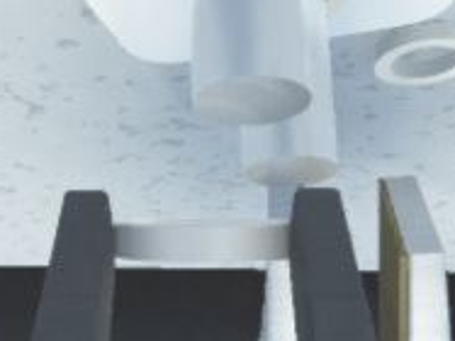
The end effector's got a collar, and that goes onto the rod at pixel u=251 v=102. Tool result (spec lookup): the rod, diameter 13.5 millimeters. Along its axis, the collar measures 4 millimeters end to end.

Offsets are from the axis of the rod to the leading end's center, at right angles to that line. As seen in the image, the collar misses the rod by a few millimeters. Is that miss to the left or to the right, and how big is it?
To the left, 6.4 mm

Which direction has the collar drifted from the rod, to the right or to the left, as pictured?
It has drifted to the left.

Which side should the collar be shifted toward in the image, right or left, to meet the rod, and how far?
Right, 6.4 mm

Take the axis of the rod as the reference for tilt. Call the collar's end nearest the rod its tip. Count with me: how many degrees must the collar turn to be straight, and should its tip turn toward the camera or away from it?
18 degrees, away from the camera.

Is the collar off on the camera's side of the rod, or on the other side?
the other side

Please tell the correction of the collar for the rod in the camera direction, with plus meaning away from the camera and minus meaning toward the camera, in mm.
-13.1 mm
